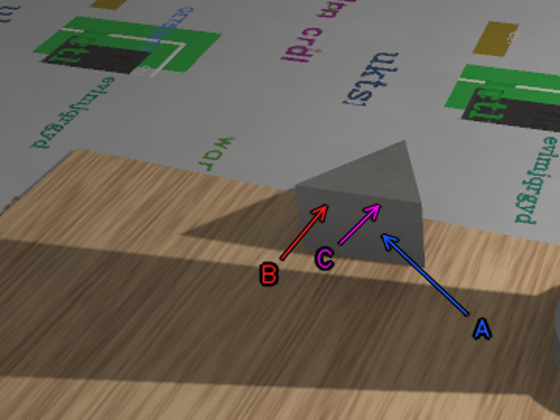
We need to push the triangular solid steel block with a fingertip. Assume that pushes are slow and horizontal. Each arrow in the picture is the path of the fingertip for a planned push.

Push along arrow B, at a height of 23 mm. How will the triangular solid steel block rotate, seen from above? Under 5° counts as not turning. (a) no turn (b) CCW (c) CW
c
